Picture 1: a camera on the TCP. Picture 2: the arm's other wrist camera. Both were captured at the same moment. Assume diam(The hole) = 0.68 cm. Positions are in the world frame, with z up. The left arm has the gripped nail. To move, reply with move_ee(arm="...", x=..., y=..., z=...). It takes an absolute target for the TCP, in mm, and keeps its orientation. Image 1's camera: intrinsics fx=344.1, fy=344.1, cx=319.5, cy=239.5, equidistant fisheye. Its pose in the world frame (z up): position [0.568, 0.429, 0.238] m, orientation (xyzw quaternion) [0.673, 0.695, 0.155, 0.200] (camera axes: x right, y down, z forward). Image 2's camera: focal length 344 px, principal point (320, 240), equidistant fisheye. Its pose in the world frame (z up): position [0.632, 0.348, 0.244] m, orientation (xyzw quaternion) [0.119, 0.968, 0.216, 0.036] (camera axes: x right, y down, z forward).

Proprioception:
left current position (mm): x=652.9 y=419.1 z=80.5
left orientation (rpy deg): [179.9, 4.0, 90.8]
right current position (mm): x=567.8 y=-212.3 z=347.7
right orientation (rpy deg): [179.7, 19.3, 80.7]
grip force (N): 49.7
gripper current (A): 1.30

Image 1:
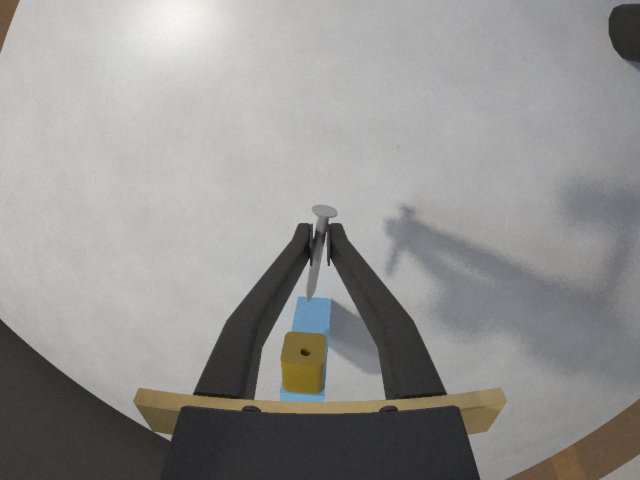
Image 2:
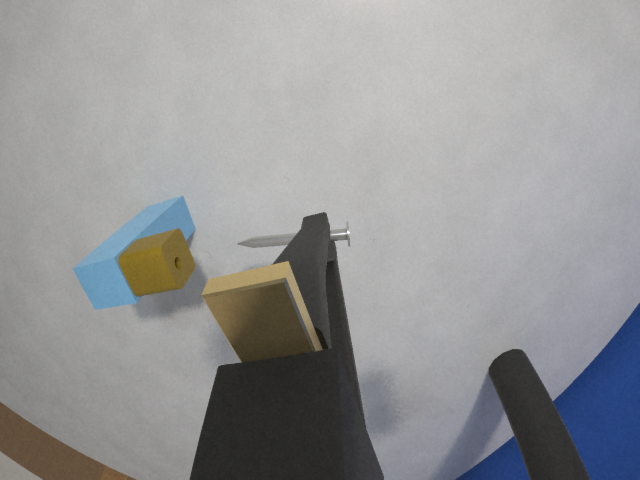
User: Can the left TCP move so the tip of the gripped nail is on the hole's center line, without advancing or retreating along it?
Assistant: move_ee(arm="left", x=652.9, y=418.6, z=90.2)
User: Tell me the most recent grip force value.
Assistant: 49.7 N
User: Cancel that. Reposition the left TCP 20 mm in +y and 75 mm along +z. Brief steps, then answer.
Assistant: Now at x=652.9 y=419.1 z=80.5
Move by x=0.0 y=20.0 z=75.0
x: 652.9 + 0.0 = 652.9
y: 419.1 + 20.0 = 439.1
z: 80.5 + 75.0 = 155.5
So: move_ee(arm="left", x=652.9, y=439.1, z=155.5)
